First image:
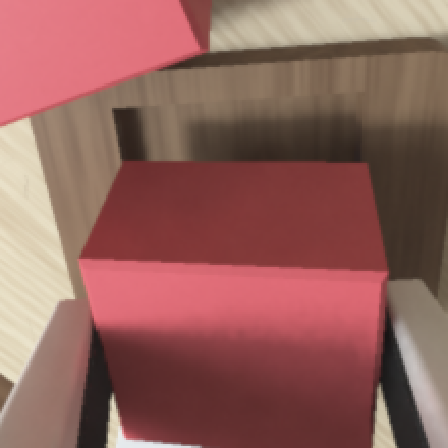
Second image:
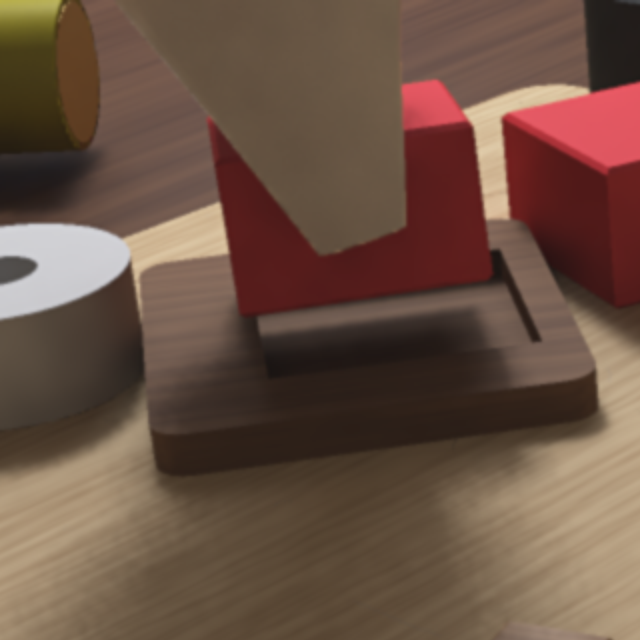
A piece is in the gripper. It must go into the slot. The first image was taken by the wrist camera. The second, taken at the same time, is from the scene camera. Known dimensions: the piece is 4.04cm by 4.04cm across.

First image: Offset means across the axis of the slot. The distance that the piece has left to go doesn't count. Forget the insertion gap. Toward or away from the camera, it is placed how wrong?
Too far away from the camera
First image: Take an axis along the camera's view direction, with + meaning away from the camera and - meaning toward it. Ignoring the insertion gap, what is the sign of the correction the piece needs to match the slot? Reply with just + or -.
-
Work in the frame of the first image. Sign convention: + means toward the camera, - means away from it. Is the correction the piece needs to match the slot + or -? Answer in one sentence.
The correction is +.
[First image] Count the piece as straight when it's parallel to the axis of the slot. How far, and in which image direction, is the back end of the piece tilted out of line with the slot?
6.4° to the left
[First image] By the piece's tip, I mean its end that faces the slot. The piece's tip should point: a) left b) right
a
